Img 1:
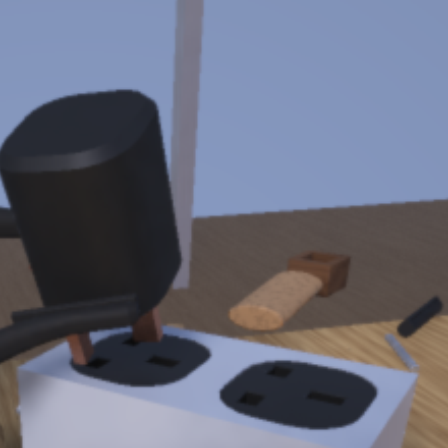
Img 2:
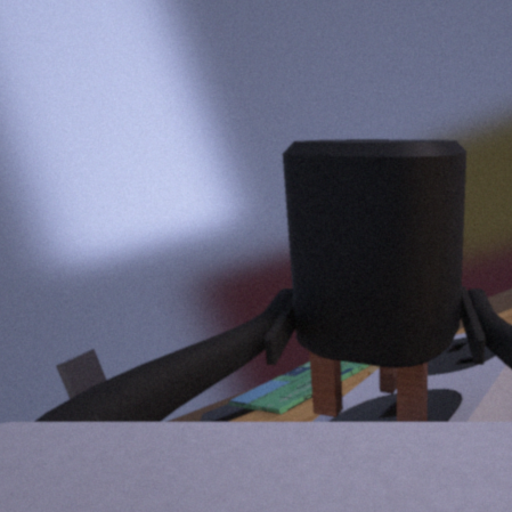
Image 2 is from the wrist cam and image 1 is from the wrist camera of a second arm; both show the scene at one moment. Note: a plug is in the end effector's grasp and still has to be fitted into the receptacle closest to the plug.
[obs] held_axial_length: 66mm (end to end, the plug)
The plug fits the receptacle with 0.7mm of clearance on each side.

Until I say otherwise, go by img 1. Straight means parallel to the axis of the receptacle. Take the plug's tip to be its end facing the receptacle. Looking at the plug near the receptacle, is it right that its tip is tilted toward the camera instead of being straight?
No
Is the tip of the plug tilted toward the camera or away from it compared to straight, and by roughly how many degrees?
Away from the camera, 17°
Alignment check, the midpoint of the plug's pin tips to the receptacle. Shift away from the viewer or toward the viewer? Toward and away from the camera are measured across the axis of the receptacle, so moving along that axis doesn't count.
Away
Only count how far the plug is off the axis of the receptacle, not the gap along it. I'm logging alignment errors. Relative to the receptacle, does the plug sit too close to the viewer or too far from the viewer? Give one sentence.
It sits too close to the viewer.
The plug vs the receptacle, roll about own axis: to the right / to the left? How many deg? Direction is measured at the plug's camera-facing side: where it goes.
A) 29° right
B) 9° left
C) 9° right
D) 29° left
C
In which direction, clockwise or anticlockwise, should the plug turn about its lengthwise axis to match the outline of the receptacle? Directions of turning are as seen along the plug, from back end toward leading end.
Clockwise
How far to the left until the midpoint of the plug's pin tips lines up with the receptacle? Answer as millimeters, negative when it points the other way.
-4.8
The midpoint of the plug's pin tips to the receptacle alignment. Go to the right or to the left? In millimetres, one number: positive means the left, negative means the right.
-4.8
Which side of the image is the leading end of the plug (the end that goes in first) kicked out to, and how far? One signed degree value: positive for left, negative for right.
-11°
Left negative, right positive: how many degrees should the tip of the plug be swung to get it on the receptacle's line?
-11°
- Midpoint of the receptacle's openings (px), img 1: (141, 356)
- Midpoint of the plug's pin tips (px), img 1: (126, 337)
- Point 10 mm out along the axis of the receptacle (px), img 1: (141, 326)
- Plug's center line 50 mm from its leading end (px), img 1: (88, 183)
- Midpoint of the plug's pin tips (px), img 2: (382, 400)
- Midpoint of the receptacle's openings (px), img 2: (381, 421)
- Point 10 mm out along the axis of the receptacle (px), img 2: (370, 388)
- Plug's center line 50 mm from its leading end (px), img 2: (379, 210)
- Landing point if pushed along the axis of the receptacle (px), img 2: (390, 425)
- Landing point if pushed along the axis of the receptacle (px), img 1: (125, 359)
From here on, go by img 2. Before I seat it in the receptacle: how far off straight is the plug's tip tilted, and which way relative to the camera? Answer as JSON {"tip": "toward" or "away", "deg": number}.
{"tip": "away", "deg": 14}
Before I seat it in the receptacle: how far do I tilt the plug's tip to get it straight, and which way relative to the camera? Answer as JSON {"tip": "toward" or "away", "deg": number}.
{"tip": "toward", "deg": 14}
